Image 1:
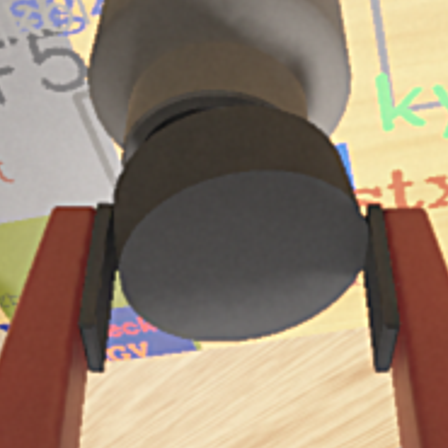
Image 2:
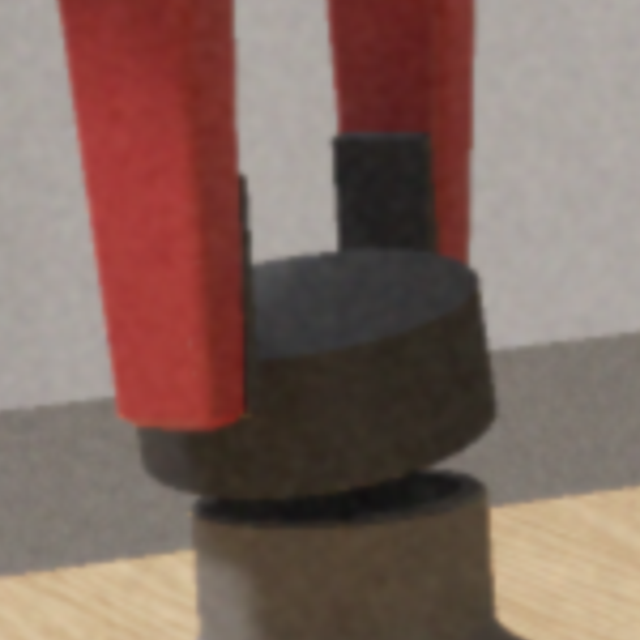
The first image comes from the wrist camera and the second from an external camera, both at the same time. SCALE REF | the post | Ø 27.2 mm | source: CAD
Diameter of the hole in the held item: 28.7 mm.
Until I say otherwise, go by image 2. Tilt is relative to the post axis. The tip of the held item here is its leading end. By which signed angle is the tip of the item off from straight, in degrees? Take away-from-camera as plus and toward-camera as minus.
+9°
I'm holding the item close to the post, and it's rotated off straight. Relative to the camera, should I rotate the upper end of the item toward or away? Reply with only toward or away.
away
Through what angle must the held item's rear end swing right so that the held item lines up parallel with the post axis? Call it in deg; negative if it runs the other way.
+5
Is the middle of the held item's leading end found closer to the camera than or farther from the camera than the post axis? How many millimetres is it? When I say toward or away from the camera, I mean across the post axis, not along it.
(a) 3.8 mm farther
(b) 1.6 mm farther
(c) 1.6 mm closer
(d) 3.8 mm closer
c
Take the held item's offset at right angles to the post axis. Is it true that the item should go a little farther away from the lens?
Yes
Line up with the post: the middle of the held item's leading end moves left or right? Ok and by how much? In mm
Right, 1.4 mm
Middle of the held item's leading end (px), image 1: (230, 198)
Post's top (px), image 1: (216, 168)
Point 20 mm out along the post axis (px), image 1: (212, 275)
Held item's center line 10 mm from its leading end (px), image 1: (242, 251)
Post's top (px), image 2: (338, 492)
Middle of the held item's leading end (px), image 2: (319, 435)
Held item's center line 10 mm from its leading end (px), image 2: (303, 329)
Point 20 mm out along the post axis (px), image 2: (324, 273)
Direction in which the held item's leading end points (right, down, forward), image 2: [0.14, 0.98, 0.13]
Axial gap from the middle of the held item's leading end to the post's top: 5.5 mm
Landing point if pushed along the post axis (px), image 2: (323, 497)
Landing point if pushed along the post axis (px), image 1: (230, 170)
